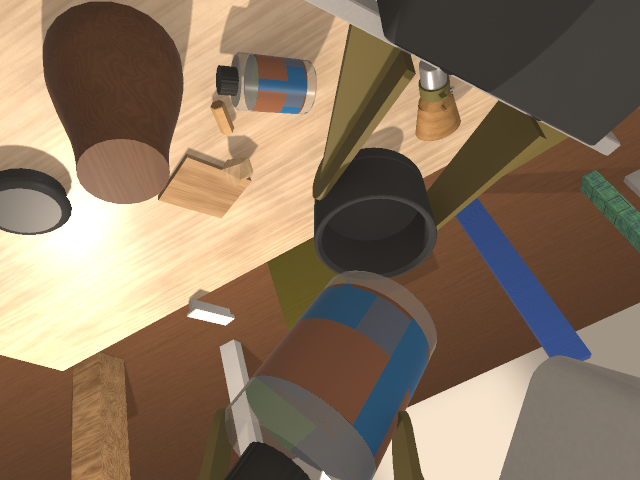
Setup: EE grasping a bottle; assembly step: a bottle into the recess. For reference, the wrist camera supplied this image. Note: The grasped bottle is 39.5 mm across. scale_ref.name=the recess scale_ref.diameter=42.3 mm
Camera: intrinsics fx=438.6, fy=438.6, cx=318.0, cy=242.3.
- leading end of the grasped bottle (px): [379, 315]
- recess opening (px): [375, 242]
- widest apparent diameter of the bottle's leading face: 111 px
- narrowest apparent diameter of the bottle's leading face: 68 px
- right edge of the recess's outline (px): [429, 235]
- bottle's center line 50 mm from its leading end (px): [296, 446]
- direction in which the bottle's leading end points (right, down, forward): [0.51, -0.55, 0.66]
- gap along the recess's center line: 37.5 mm
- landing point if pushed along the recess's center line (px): [370, 235]
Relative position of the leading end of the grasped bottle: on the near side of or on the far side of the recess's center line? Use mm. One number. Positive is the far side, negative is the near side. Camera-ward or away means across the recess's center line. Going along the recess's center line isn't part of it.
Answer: -4.5
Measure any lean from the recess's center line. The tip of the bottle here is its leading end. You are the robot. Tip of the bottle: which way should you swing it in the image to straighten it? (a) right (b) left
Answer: b
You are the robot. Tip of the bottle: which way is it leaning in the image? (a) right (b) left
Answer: a
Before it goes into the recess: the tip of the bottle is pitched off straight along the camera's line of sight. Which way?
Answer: Away from the lens
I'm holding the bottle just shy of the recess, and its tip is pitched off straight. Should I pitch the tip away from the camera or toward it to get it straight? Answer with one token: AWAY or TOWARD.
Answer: TOWARD
